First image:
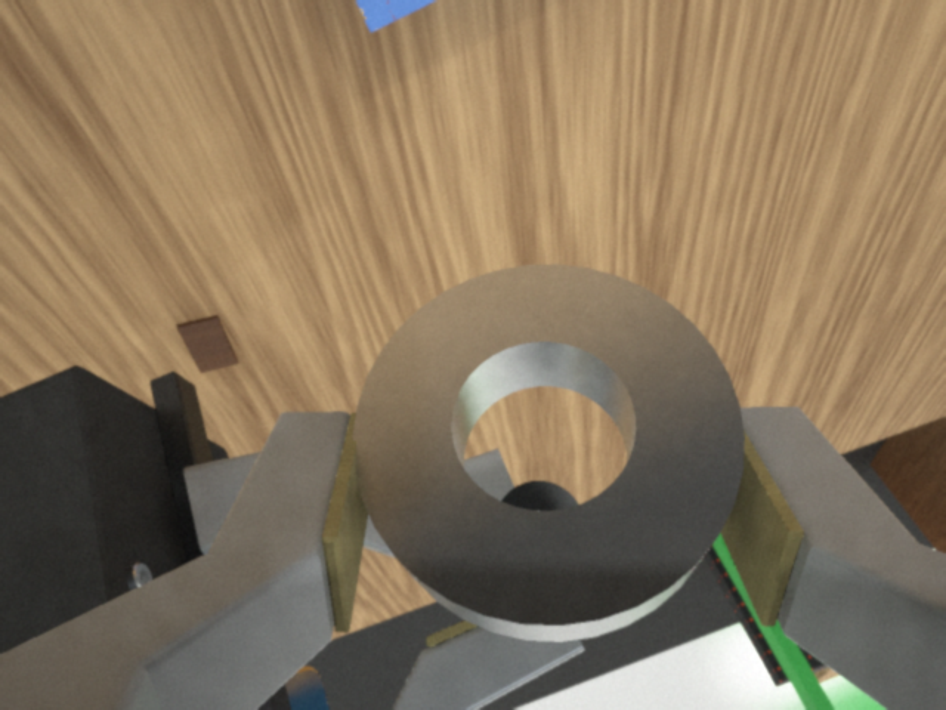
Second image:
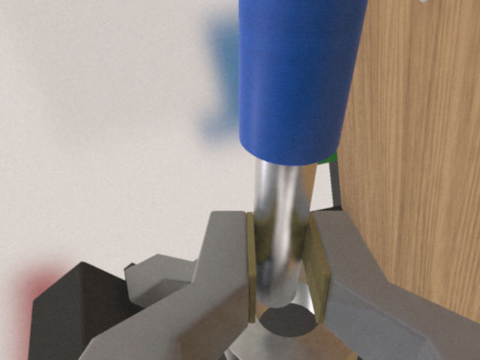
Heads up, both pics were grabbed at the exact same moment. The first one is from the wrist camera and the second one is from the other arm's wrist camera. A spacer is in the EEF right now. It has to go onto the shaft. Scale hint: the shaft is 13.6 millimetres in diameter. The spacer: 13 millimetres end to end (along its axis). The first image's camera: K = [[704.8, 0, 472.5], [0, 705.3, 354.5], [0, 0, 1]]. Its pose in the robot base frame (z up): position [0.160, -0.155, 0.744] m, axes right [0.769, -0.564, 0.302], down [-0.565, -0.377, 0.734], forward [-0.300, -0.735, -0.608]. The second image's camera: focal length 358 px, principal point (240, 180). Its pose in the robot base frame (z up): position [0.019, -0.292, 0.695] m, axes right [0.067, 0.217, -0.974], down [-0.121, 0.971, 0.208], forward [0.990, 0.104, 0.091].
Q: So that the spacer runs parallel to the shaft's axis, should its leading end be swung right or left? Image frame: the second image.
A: Right
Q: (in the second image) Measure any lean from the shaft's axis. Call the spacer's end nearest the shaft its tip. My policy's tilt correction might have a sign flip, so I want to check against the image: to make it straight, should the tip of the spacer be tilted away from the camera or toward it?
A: The tip should be tilted toward the camera.
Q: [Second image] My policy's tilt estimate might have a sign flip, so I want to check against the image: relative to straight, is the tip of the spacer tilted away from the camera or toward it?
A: The tip is tilted away from the camera.
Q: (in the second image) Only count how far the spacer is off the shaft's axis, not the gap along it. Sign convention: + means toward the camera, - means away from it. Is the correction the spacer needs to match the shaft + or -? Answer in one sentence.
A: The correction is +.
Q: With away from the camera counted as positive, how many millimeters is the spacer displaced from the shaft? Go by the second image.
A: 3 mm
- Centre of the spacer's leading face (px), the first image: (544, 458)
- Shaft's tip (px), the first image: (539, 524)
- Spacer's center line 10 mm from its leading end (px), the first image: (542, 429)
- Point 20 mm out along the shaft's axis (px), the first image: (553, 488)
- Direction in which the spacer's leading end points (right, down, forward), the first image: [0.11, 0.49, 0.87]
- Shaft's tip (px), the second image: (273, 287)
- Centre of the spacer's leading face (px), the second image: (288, 306)
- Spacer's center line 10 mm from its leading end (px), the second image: (288, 324)
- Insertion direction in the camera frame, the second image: [0.00, -0.79, -0.62]
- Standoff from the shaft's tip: 13 mm
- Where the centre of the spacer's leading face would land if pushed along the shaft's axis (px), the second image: (291, 281)
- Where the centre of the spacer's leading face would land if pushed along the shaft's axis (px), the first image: (536, 485)
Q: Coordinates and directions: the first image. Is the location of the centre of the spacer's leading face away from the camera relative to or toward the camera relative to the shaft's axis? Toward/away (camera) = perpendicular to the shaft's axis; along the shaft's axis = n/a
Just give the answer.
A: Away
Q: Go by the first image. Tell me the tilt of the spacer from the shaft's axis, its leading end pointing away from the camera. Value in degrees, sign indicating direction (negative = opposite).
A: -0.7
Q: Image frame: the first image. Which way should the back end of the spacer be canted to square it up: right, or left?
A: It should be canted right.
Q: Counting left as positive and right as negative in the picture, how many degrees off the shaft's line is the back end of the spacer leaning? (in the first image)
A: 6.8°
